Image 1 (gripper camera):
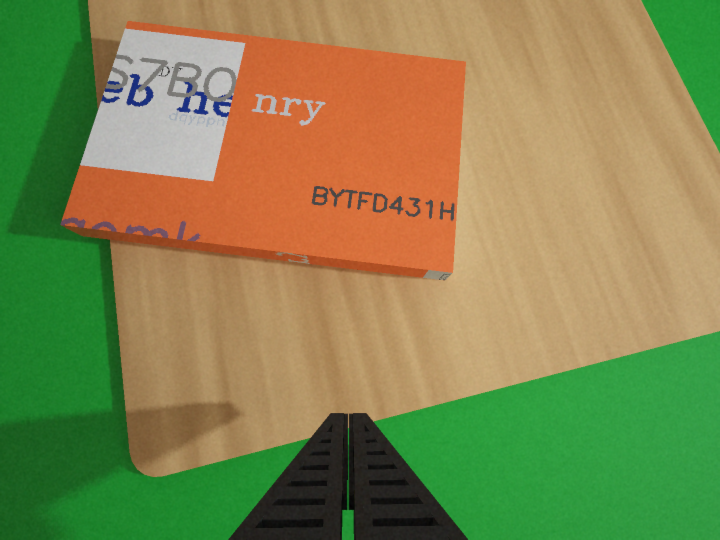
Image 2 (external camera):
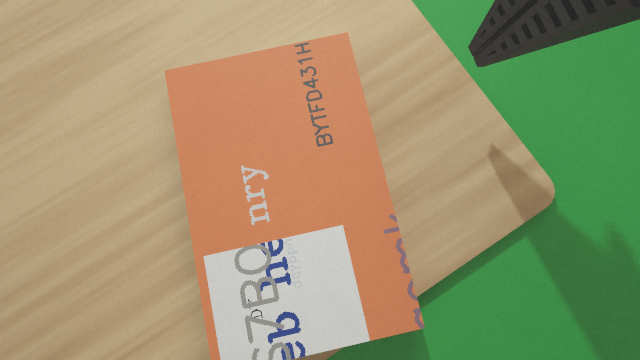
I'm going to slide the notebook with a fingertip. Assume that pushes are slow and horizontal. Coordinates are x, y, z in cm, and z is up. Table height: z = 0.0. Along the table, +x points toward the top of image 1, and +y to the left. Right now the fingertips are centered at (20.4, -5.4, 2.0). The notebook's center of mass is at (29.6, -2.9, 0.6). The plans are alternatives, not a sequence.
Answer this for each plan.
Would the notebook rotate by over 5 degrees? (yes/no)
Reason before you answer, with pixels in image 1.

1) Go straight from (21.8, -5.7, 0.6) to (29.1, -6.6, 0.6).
Center of mass: (280, 145)
Path: (357, 366) to (381, 159)
Looking along the push, its line passes 3.7 cm right of the center of mass.
Pushing on the right turns it counterclockwise.
Answer: yes

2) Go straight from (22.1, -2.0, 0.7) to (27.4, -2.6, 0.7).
Center of mass: (280, 145)
Path: (239, 357) to (269, 201)
The line of the push goes through the center of mass.
That leaves almost no lever to turn it.
Answer: no

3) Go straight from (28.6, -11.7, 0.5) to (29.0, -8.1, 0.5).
Center of mass: (280, 145)
Path: (521, 176) to (422, 164)
The line of the push goes through the center of mass.
That leaves almost no lever to turn it.
Answer: no

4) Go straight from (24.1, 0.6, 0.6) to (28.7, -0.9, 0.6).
Center of mass: (280, 145)
Path: (165, 296) to (222, 166)
Looking along the push, its line passes 1.6 cm left of the center of mass.
Pushing on the left turns it clockwise.
Answer: yes

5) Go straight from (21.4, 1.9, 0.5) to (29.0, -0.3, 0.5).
Center of mass: (280, 145)
Path: (113, 379) to (207, 160)
Looking along the push, its line passes 2.3 cm left of the center of mass.
Pushing on the left turns it clockwise.
Answer: yes
